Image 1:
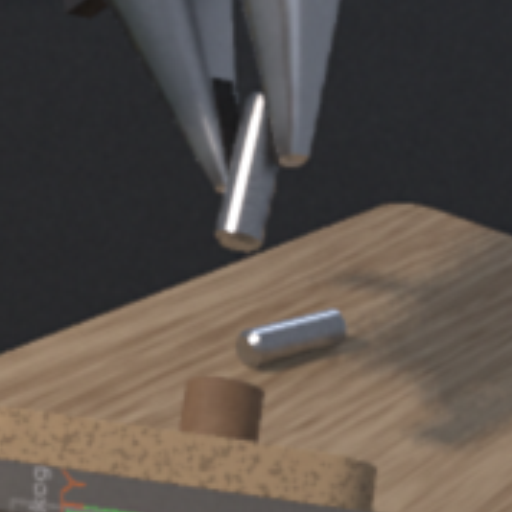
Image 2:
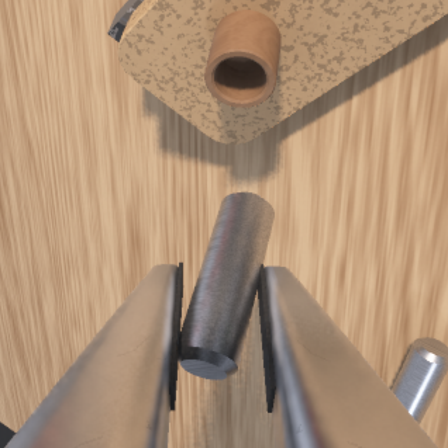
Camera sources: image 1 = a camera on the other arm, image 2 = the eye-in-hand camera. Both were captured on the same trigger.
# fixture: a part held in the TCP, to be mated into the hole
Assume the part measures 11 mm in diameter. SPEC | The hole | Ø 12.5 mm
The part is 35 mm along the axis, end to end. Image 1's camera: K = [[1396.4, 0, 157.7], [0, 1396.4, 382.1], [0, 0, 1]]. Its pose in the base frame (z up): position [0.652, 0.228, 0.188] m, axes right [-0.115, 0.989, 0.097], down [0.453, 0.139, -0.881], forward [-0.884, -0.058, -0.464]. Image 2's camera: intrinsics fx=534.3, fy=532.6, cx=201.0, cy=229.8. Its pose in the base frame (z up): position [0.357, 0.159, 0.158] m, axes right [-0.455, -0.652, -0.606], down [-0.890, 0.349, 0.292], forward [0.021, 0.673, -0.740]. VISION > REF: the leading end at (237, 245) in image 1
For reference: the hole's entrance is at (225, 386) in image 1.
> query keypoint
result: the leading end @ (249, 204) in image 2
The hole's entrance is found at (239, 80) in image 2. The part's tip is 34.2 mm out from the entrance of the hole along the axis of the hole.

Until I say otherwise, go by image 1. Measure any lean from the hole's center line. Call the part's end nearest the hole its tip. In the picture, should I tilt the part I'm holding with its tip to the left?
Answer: No
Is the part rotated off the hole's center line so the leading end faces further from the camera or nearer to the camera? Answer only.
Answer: Further
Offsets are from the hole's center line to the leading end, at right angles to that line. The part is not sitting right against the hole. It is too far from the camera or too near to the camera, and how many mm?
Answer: Too far from the camera, by 6.4 mm.
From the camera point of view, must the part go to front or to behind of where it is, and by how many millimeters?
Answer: To front, 6.4 mm
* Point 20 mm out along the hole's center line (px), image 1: (238, 297)
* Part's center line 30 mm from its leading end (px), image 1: (265, 120)
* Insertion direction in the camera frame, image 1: [-0.15, 0.96, -0.23]
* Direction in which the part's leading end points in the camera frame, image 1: [-0.22, 0.96, -0.16]
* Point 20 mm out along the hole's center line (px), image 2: (228, 141)
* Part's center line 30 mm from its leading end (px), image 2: (211, 340)
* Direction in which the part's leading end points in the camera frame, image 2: [0.26, -0.79, 0.55]
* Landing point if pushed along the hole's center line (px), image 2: (264, 92)
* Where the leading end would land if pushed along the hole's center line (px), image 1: (215, 392)
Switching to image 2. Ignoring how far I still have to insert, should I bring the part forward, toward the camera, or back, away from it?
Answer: I should bring it forward.
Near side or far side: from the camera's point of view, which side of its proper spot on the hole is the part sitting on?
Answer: Far side
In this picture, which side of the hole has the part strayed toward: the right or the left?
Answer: It has strayed toward the right.
